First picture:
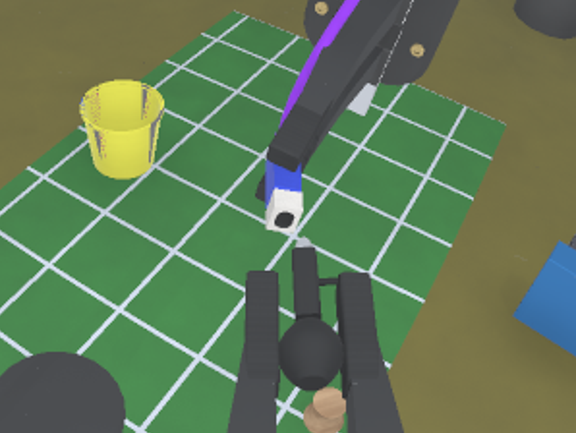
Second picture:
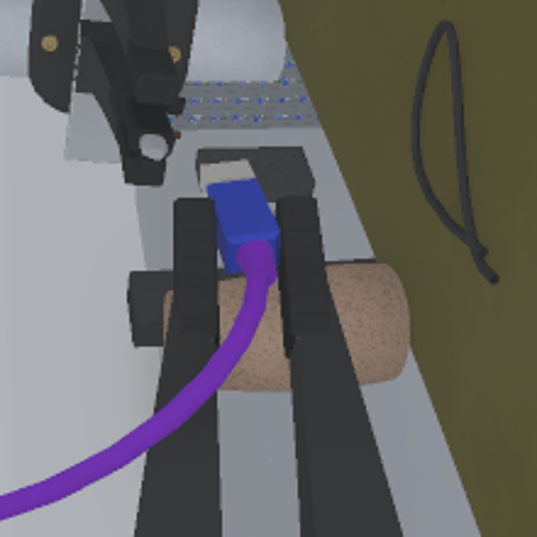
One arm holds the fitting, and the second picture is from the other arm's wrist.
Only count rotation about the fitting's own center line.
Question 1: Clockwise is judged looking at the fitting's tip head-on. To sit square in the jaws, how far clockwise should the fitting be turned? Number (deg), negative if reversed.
-8.7

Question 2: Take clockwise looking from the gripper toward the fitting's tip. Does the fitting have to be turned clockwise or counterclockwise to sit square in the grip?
Clockwise

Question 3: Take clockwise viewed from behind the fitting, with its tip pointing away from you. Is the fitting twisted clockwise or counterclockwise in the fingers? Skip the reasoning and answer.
Counterclockwise

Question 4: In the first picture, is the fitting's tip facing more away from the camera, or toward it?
Away
